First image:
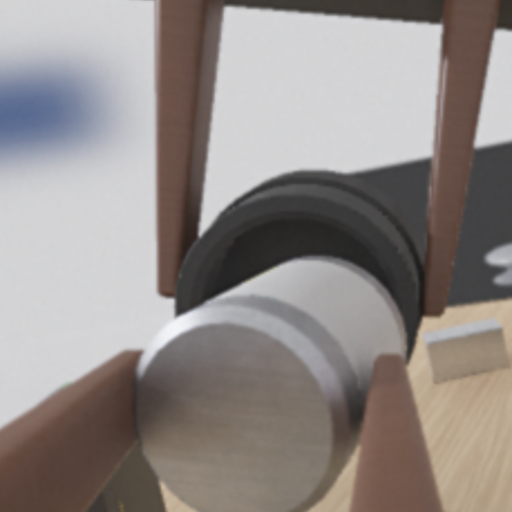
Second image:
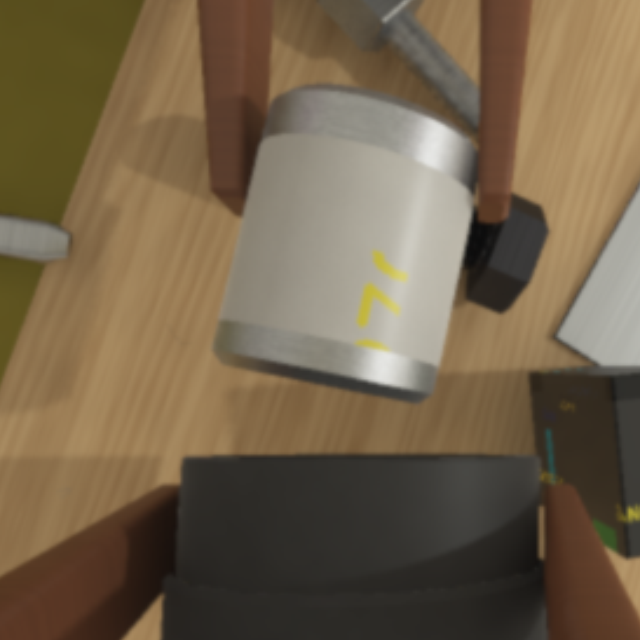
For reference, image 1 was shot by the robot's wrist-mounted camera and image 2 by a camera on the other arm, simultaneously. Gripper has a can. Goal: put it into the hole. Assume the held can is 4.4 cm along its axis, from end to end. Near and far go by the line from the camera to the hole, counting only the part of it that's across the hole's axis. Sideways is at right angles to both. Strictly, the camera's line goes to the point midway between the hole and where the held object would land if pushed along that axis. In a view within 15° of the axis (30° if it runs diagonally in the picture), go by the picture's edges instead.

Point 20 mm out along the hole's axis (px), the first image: (280, 348)
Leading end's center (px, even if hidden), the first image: (325, 338)
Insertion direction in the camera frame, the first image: [-0.01, -0.22, 0.98]

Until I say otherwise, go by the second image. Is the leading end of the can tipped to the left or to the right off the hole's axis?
Left
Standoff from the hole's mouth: 11.4 mm
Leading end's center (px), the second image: (323, 385)

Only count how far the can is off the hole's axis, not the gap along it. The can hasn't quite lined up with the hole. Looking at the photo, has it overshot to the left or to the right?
It has overshot to the left.

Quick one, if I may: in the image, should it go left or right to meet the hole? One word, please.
right
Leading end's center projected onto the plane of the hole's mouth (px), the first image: (331, 320)

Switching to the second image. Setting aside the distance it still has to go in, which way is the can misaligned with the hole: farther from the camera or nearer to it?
Farther

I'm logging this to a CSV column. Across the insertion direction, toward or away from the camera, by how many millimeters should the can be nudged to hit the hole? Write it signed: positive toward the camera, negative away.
2.1
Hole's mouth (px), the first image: (297, 316)

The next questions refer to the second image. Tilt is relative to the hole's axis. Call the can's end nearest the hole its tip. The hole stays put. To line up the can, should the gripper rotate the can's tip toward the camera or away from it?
Rotate the tip 4.3° toward the camera.

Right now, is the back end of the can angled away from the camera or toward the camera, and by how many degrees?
Toward the camera, 4.3 degrees
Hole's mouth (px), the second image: (368, 455)
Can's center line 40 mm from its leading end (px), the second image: (376, 151)
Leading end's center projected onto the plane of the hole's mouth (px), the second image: (320, 455)
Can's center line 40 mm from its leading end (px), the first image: (243, 414)
